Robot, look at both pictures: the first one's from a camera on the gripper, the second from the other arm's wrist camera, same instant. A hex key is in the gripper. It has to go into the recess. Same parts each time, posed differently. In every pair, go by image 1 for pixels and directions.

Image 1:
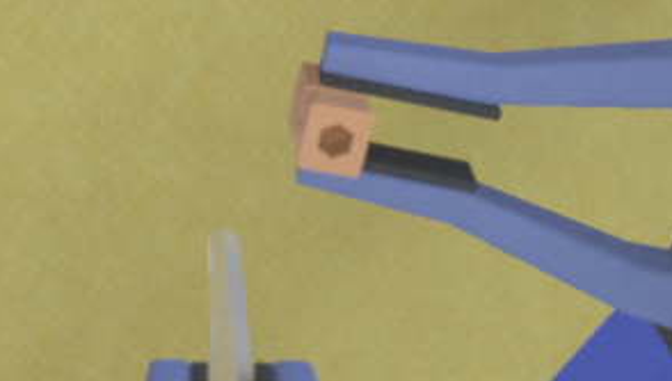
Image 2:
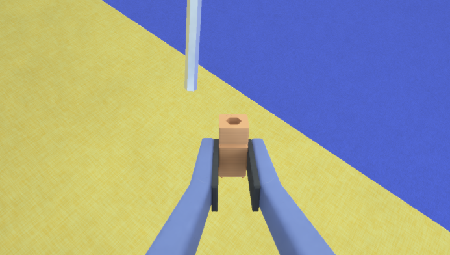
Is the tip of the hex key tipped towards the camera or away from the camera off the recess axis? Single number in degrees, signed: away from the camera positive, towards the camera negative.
4.0
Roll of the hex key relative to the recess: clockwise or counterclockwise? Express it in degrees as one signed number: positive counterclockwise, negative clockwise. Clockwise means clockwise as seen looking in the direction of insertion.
1.6
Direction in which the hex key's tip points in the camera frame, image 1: [-0.03, -0.39, 0.92]
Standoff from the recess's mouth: 6.2 mm

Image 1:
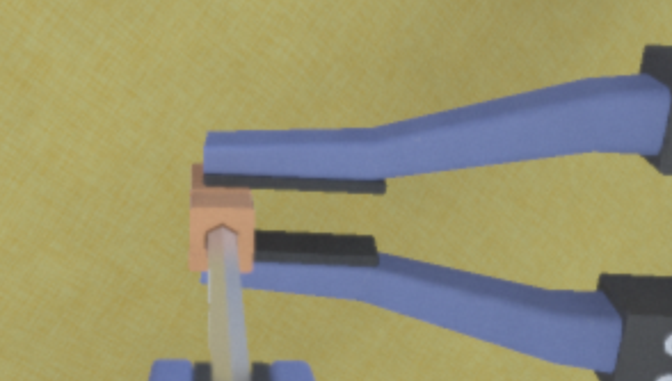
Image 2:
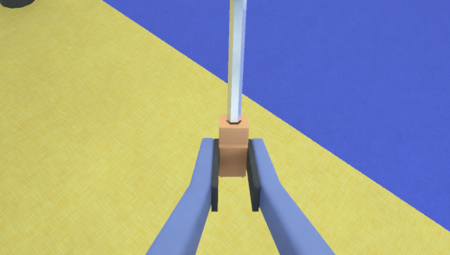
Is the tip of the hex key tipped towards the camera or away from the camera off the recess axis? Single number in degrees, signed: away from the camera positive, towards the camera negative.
0.0
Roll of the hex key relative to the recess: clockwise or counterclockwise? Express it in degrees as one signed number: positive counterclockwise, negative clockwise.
0.0
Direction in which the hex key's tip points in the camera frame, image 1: [-0.03, -0.39, 0.92]
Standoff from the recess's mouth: 0.4 mm

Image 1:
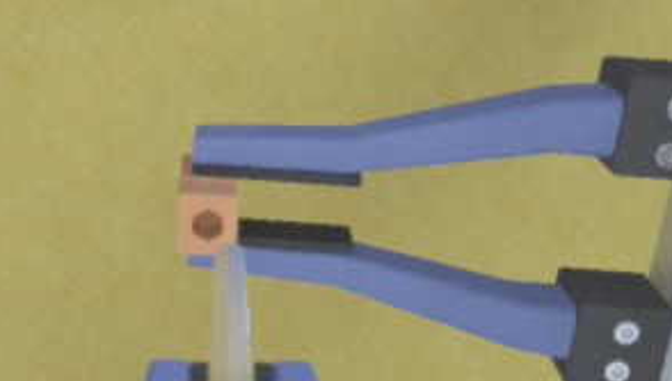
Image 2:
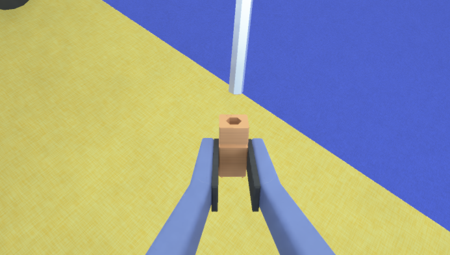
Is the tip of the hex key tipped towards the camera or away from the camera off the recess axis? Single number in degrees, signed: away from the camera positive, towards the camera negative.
3.3
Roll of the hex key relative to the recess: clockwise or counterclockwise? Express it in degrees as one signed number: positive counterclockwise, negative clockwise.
11.1
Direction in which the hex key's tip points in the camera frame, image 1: [0.00, -0.34, 0.94]
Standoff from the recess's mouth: 13.2 mm

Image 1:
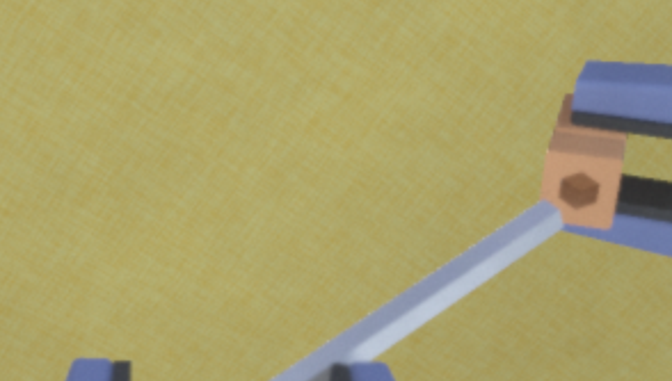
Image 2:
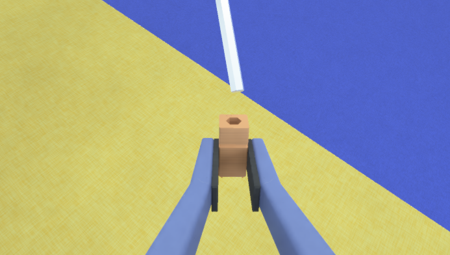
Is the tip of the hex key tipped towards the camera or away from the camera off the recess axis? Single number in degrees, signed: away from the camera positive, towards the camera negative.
-14.8
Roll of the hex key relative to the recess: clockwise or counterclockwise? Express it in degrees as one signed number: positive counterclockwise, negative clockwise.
18.0
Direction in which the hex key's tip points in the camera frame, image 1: [0.80, -0.47, 0.38]
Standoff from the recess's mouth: 10.7 mm
